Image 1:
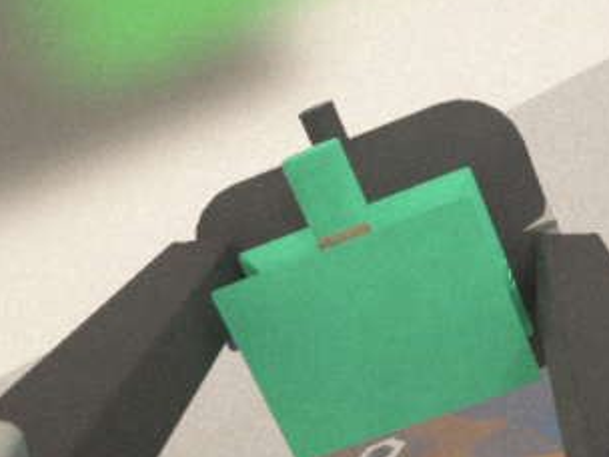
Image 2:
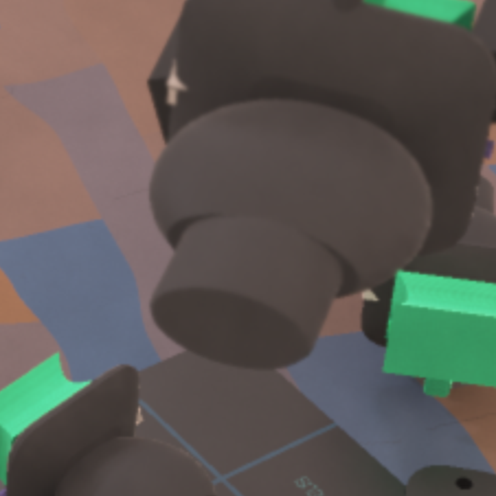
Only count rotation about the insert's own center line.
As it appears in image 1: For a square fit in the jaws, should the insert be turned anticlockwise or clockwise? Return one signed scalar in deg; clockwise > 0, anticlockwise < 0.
20.0
